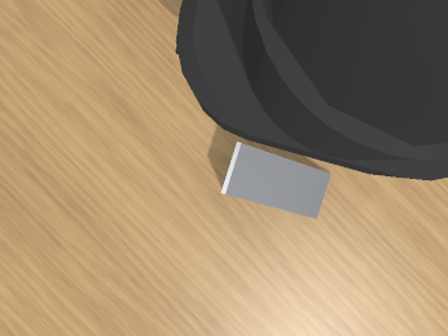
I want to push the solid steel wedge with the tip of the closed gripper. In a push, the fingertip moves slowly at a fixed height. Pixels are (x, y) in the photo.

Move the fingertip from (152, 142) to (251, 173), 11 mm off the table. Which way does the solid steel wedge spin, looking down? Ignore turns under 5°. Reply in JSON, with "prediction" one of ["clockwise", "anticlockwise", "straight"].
{"prediction": "straight"}

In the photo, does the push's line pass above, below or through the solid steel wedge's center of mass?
Through it

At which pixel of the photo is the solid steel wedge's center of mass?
(263, 177)

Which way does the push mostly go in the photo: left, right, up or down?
right
